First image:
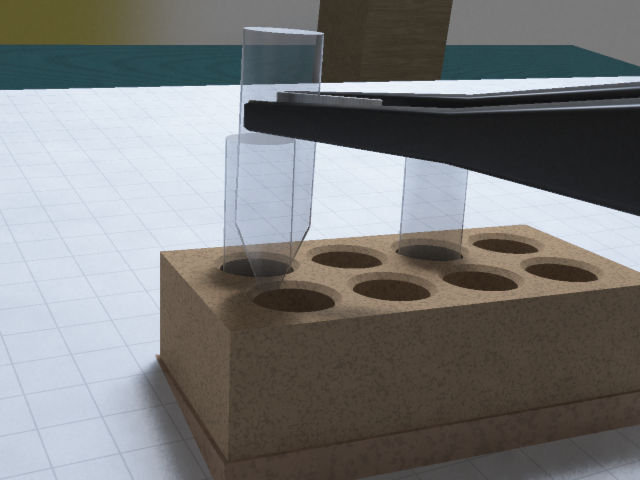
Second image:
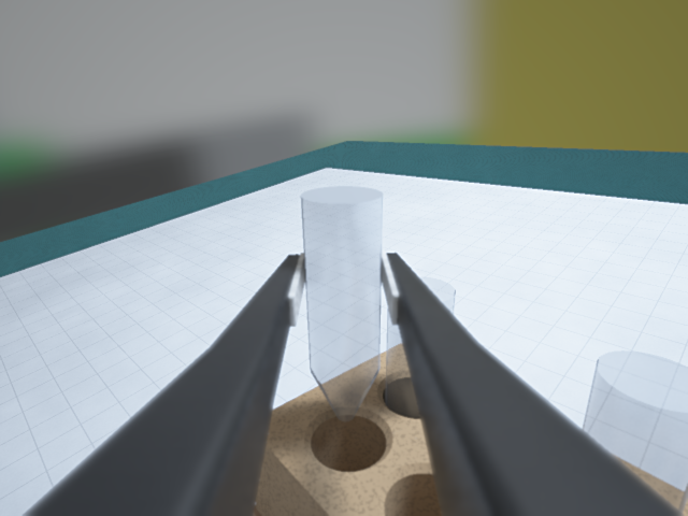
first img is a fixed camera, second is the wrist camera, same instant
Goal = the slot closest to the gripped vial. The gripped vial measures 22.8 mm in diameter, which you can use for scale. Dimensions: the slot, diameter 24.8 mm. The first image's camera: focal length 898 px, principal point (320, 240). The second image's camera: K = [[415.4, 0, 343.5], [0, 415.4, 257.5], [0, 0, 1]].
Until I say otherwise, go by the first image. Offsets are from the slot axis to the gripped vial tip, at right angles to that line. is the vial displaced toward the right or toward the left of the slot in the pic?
toward the left
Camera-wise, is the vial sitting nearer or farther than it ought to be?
farther
